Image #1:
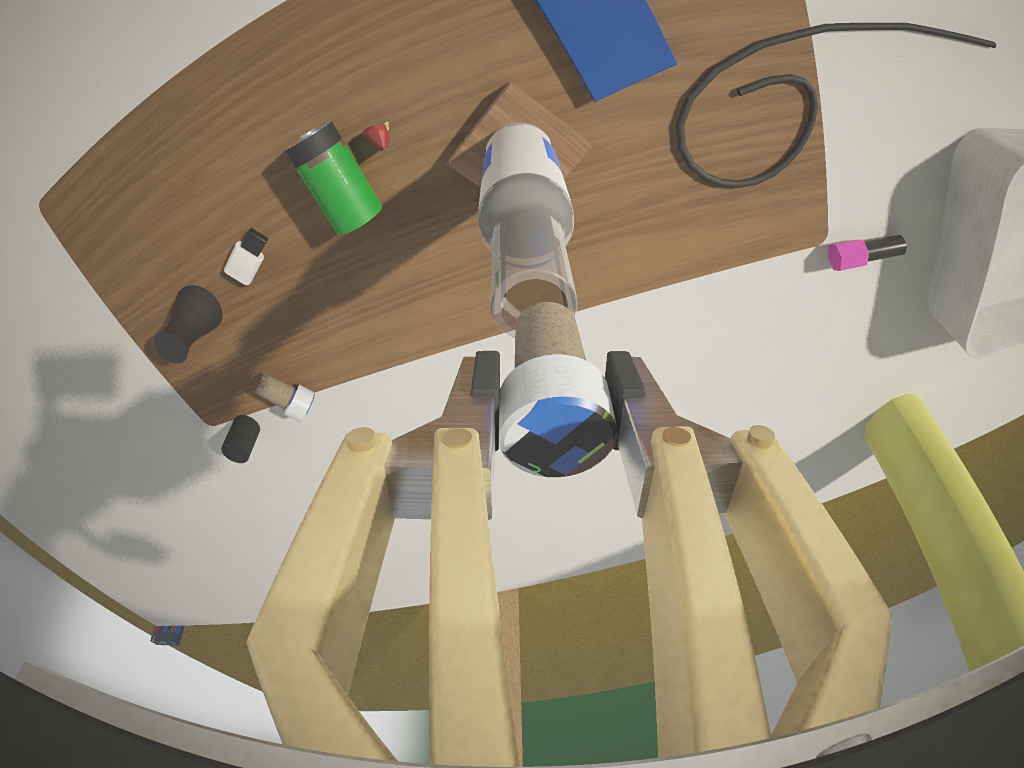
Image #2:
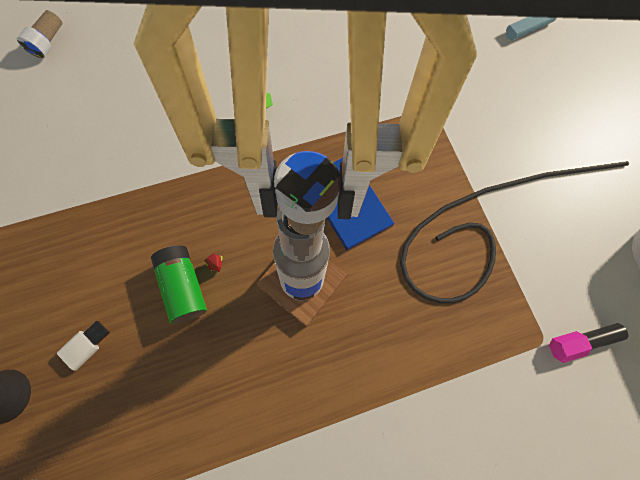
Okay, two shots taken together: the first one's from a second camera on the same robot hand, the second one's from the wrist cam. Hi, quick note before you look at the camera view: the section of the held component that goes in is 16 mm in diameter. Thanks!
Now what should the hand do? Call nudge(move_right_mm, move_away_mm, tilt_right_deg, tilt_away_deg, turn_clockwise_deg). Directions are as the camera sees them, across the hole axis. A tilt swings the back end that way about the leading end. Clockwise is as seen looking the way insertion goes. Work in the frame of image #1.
nudge(-2.3, -2.8, 0, 0, 0)
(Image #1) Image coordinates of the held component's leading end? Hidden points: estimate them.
(546, 327)
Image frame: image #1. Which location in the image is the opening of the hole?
(534, 307)
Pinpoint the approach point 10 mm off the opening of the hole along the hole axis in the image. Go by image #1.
(536, 332)
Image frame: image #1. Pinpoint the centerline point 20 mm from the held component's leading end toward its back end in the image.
(552, 383)
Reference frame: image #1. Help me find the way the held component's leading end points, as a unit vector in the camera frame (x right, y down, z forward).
[-0.02, -0.67, 0.75]
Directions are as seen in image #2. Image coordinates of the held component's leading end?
(306, 218)
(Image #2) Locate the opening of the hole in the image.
(300, 216)
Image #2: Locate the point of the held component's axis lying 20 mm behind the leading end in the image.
(307, 199)
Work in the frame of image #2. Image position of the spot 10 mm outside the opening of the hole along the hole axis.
(300, 207)
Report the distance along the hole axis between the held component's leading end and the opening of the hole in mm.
4.7 mm
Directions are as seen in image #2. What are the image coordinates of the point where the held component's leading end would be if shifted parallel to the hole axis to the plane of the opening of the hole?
(306, 222)
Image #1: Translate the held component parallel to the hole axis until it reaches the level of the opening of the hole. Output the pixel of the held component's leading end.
(544, 316)
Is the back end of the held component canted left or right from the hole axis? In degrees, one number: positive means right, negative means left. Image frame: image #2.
0
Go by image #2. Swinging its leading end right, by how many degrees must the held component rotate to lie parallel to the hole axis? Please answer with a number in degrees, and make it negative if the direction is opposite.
0
